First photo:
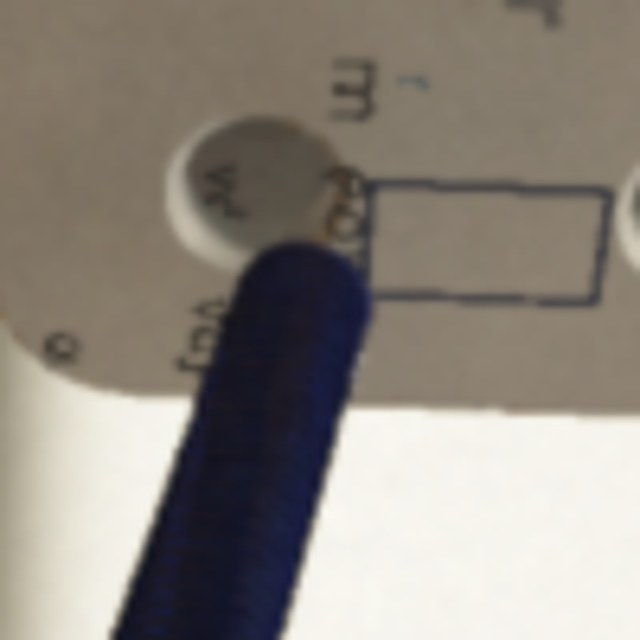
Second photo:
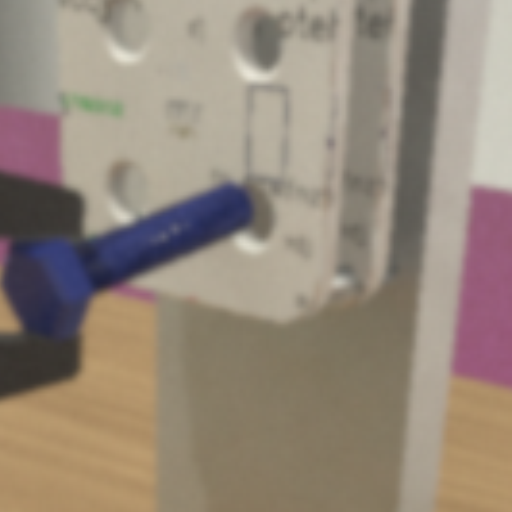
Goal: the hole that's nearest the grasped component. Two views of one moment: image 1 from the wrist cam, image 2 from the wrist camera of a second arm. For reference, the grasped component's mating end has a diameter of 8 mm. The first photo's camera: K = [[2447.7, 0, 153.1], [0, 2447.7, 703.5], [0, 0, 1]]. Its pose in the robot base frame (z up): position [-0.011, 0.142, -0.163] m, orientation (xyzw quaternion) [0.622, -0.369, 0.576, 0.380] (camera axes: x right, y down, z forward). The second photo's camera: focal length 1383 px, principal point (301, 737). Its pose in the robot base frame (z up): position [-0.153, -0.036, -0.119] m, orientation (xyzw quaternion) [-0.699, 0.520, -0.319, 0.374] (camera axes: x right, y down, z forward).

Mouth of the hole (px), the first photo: (256, 195)
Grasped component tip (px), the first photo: (304, 299)
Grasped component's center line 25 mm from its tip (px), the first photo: (217, 576)
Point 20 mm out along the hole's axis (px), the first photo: (242, 399)
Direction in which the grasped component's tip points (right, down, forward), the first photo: [0.21, -0.65, 0.73]
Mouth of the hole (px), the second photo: (251, 218)
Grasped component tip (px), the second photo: (236, 206)
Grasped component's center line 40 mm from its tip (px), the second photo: (56, 282)
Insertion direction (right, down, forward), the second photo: [0.60, -0.39, 0.70]
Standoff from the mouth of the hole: 7 mm
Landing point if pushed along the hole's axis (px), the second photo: (263, 201)
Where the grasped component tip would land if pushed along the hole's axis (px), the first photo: (307, 233)

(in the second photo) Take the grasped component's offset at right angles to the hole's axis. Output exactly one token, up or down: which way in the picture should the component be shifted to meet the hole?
down

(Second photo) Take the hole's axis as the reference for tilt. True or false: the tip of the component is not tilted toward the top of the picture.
False

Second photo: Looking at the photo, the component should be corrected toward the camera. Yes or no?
No

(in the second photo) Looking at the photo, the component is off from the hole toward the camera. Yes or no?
Yes

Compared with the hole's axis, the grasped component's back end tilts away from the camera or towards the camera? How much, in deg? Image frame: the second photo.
Away, 3°

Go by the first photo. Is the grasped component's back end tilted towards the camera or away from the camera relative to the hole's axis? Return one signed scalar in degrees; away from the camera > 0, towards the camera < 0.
0
